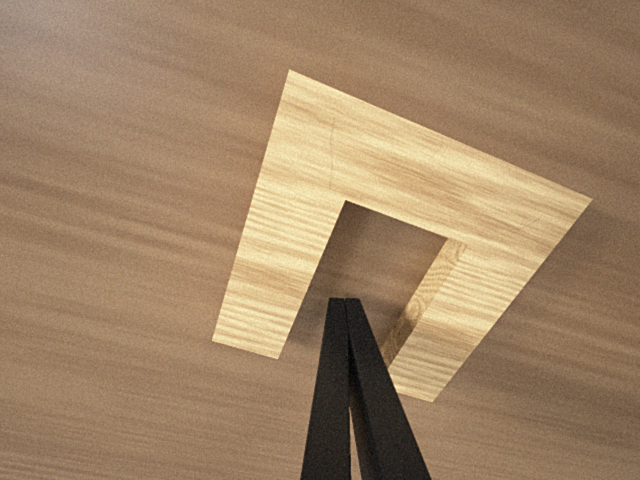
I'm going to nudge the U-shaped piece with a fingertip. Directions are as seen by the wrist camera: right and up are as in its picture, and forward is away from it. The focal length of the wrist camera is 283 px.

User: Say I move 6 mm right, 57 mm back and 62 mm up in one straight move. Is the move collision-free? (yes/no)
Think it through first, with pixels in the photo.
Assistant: Path of the gripper's tip: (342, 320) to (403, 67)
Height above the table: 6 mm to 33 mm
Nothing is in the way.
Answer: yes
